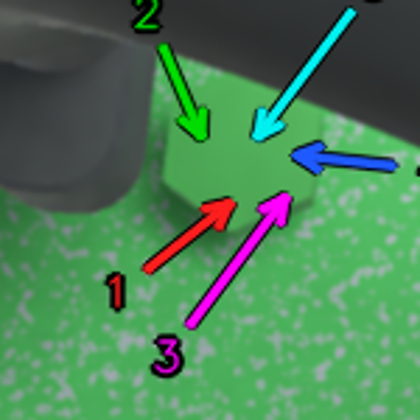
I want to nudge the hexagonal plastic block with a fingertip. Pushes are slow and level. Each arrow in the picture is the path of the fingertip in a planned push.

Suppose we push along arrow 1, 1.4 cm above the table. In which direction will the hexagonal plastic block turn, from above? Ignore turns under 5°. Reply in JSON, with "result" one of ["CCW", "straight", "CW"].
{"result": "CCW"}

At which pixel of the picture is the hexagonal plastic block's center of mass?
(245, 151)

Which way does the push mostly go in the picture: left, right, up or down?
right

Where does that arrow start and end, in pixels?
From (148, 268) to (229, 203)
